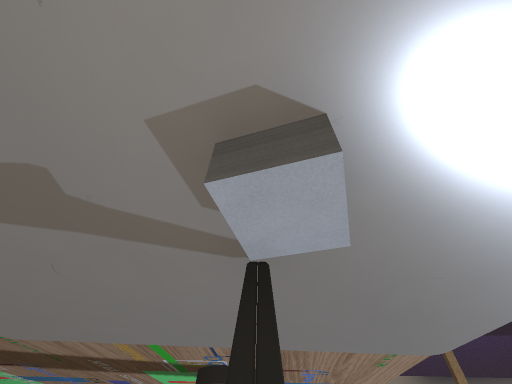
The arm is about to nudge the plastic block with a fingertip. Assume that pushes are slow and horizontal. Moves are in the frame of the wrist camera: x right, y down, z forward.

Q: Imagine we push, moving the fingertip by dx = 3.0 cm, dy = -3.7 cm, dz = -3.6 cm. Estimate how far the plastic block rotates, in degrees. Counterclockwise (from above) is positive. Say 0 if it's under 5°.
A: 35

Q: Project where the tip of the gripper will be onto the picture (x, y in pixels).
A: (345, 191)

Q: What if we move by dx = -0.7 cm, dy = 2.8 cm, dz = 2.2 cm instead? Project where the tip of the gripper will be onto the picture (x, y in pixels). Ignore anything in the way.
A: (246, 303)

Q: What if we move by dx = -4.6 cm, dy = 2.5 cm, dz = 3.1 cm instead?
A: (183, 291)
